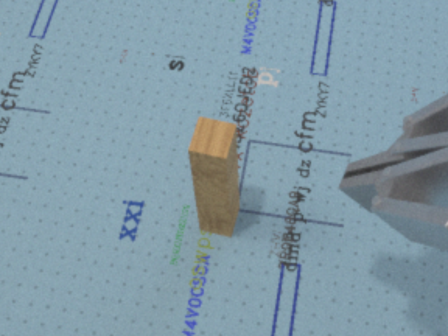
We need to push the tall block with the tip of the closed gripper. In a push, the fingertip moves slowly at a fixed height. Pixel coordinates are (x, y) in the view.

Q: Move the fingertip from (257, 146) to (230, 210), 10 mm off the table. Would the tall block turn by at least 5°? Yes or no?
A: Yes
